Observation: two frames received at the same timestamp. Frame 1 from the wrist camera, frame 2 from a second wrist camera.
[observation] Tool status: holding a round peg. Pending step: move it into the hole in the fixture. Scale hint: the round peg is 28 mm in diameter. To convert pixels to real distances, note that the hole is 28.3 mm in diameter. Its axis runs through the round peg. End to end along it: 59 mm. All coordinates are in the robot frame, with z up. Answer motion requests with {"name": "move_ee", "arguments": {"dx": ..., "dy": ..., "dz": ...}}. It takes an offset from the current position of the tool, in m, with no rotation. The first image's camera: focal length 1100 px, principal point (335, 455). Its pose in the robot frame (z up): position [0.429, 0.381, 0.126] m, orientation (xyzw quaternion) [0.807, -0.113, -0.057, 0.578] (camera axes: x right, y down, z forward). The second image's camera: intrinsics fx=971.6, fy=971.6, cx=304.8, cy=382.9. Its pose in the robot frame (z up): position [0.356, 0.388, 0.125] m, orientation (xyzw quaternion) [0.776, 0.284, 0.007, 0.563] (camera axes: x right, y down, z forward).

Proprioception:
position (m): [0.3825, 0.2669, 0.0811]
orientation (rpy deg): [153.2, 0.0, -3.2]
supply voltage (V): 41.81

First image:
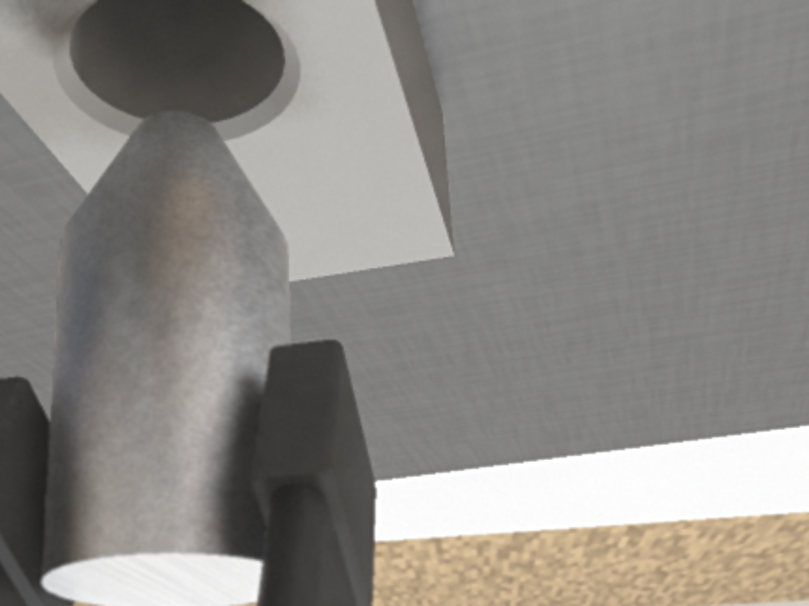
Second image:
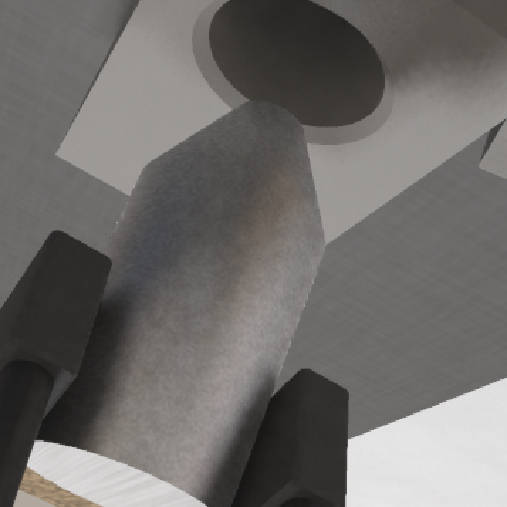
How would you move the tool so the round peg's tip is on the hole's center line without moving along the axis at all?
{"name": "move_ee", "arguments": {"dx": 0.0001, "dy": 0.0000, "dz": 0.0000}}
